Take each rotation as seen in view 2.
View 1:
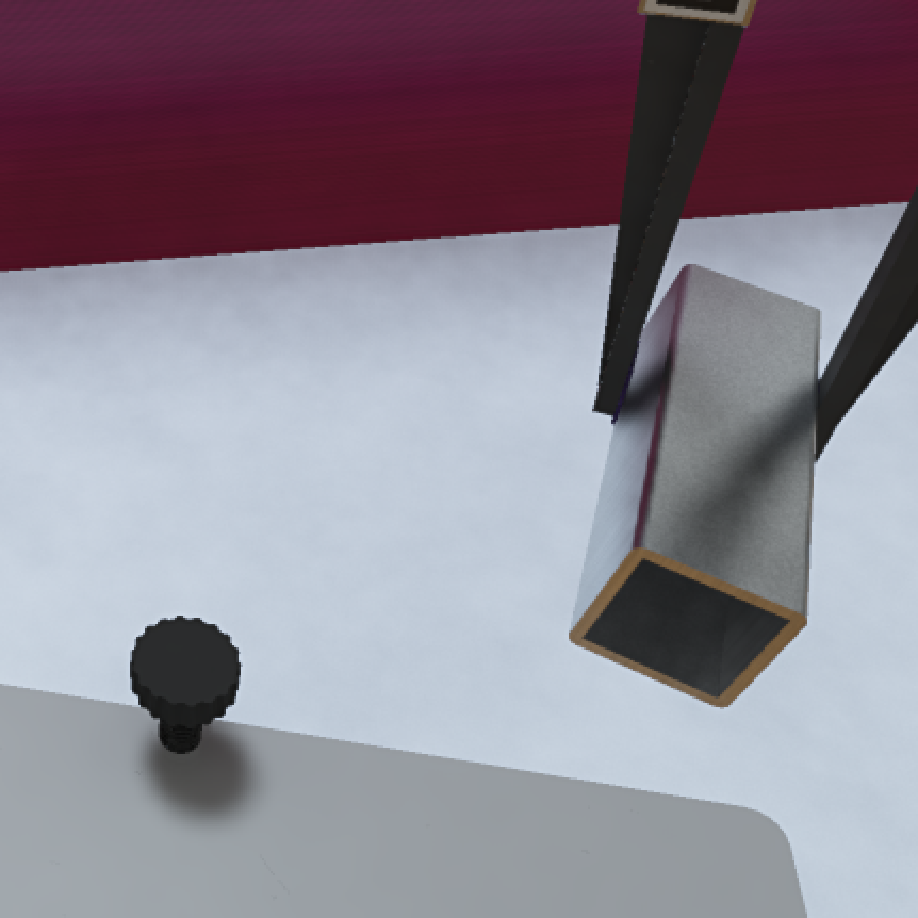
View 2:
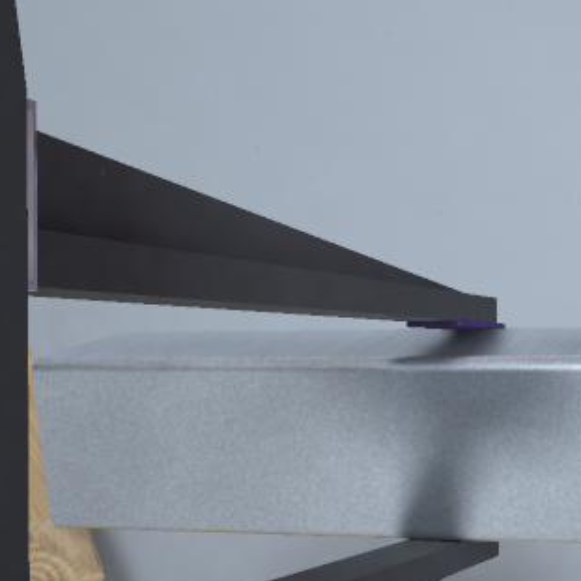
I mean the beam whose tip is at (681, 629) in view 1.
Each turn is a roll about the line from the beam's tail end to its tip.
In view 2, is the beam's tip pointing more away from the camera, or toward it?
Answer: away
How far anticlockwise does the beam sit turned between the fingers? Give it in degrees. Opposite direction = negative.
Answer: 11.3
